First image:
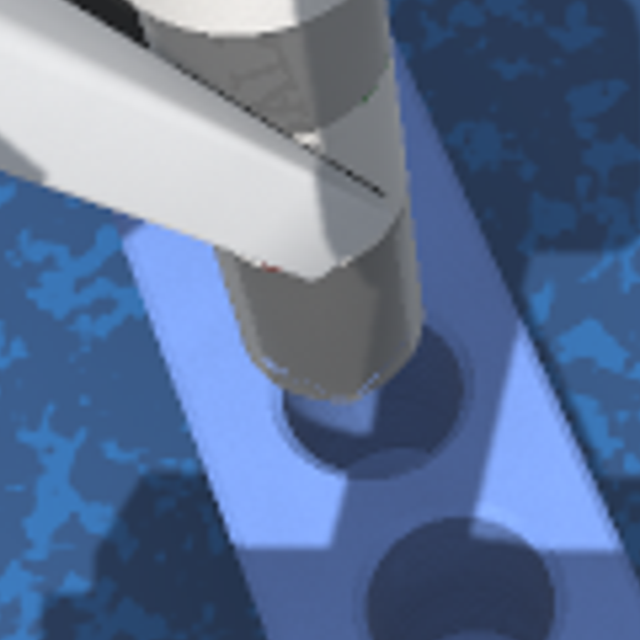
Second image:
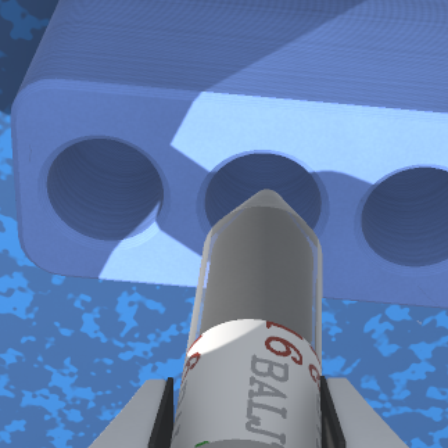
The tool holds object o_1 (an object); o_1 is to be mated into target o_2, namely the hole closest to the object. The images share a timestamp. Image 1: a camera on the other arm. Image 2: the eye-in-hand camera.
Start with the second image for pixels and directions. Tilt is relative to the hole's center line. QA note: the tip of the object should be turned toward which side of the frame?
Left
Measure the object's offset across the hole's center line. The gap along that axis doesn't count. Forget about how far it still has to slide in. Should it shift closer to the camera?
No
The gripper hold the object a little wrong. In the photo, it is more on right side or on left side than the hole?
Right side
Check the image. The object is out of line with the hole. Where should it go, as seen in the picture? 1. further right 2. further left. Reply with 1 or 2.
2
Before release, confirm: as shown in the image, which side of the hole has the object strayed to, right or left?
Right
